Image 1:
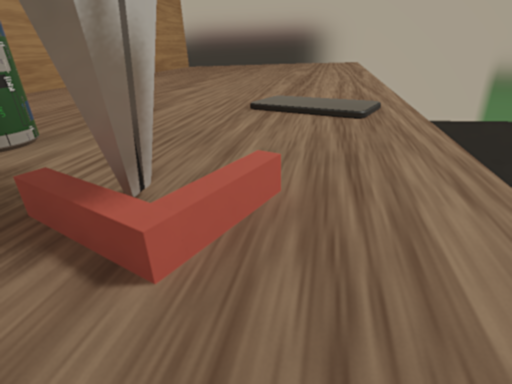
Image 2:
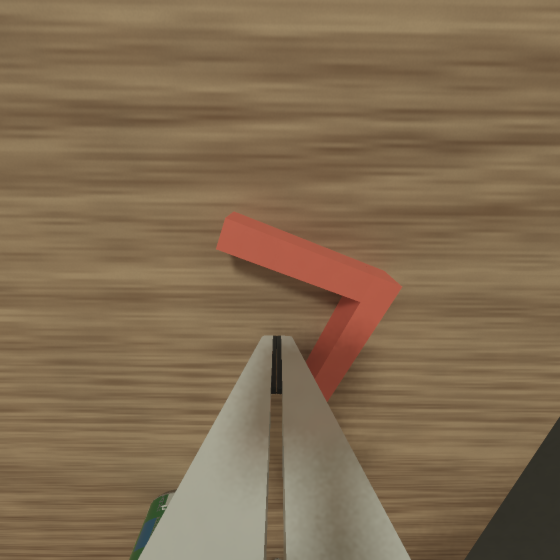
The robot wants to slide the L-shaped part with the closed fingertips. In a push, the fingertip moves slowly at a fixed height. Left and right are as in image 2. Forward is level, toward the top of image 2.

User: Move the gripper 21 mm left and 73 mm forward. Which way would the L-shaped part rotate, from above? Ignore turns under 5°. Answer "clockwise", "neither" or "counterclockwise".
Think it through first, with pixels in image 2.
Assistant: The push goes from (277, 338) to (233, 214).
In image 2, it goes mostly up.
The center of mass is at (321, 310). Projected to the push's height, it's at (319, 305).
The push's line passes left of the center of mass.
Pushing up, left of the center of mass, turns it clockwise.
Answer: clockwise
